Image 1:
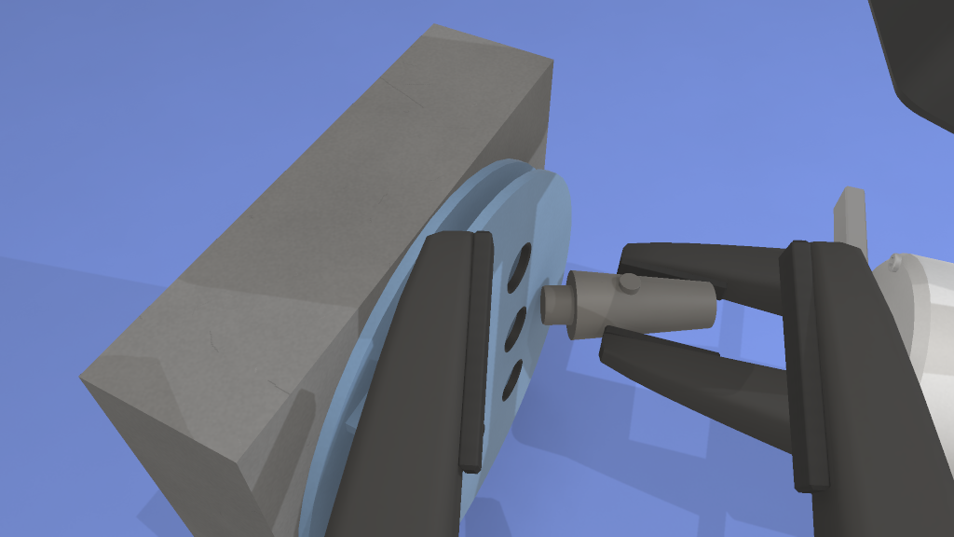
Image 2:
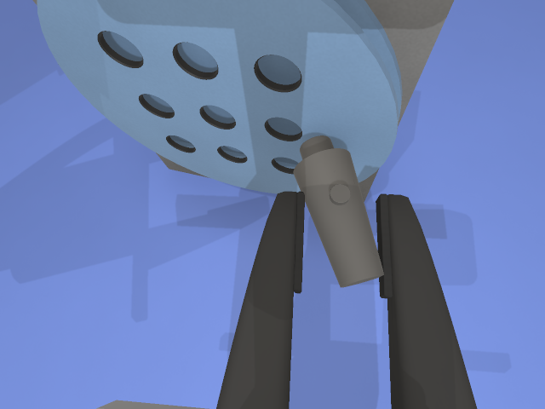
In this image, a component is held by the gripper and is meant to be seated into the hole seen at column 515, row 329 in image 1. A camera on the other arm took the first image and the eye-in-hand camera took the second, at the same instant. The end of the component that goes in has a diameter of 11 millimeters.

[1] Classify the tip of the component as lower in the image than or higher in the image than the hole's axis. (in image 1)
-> higher
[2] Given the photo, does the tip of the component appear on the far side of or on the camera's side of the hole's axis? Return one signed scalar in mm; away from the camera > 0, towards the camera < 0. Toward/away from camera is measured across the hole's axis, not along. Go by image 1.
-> 8
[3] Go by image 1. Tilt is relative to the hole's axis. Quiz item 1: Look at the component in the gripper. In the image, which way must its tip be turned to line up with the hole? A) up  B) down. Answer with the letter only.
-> A
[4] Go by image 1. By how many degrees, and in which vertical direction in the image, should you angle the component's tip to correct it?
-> 22° up
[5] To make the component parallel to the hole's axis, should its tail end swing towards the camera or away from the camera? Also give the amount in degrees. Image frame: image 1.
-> 20° towards
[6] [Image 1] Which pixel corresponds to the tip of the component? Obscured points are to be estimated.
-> [542, 305]
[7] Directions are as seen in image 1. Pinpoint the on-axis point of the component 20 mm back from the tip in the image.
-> [614, 305]
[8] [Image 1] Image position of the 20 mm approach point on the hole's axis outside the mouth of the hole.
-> [584, 358]
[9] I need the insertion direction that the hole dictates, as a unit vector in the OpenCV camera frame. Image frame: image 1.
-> [-0.88, -0.36, 0.30]
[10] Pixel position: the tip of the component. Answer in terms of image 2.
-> [314, 144]
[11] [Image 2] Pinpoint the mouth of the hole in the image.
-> [283, 130]
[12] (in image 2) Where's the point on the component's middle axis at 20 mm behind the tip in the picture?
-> [333, 198]
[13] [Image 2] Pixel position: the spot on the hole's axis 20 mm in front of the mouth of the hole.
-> [267, 181]
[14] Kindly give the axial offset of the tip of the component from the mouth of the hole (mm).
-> 3
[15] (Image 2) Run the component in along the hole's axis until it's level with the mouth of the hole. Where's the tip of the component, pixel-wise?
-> [316, 138]
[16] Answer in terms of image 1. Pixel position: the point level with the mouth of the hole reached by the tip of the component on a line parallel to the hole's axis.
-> [533, 301]
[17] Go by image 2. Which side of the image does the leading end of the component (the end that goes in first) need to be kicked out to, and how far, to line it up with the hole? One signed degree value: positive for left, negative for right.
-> -30°
